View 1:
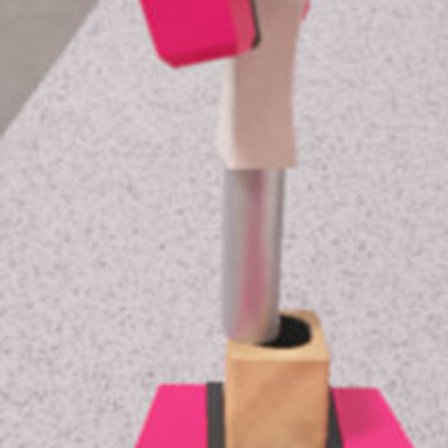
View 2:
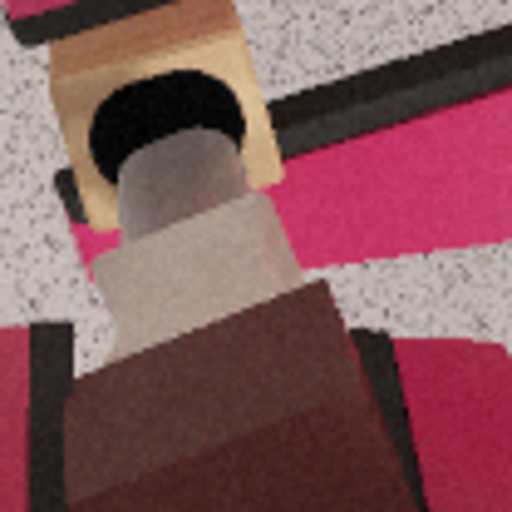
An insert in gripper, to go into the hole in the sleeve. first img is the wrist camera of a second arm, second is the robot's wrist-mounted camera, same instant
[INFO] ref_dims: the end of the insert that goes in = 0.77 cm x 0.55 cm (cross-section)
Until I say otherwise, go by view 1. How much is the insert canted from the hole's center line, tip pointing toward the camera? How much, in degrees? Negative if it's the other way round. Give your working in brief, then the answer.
Tip at [248, 328]
30 mm back along its center line: [260, 23]
If it were straight, that would be at [260, 23]
The difference has a component of 0.0 px away from the camera
At about 1.4 px/mm, that's 0.0 / 1.4 = 0.0 mm
Its tail end leans asin(0.0 / 30) = 0° that way
Final answer: 0
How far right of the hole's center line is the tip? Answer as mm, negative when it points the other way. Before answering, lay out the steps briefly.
Tip at [248, 328], hole at [276, 330]
Gap along the axis ≈ 0.2 mm
Pushed straight in, it lands at [248, 330]
Its miss has a component of 28.3 px left
Scale that way ≈ 10.04 px/mm
Offset = 28.3 / 10.04 = 2.8 mm
Final answer: -2.8
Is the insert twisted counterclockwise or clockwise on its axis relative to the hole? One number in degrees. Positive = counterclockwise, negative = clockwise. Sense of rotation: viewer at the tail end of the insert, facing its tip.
7
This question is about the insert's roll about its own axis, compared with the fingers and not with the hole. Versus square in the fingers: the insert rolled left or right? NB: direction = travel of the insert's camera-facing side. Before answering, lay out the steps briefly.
Across its tip, its midline runs from [220, 329] to [275, 328]
Square in the fingers, that would run from [221, 324] to [275, 332]
So it's rolled about 25° right
Final answer: right
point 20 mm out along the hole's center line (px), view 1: [286, 134]
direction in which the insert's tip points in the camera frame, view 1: [-0.01, 0.94, 0.33]
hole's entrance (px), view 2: [167, 133]
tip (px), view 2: [180, 179]
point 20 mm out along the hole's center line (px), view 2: [186, 242]
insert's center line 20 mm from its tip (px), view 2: [202, 294]
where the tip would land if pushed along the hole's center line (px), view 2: [180, 178]
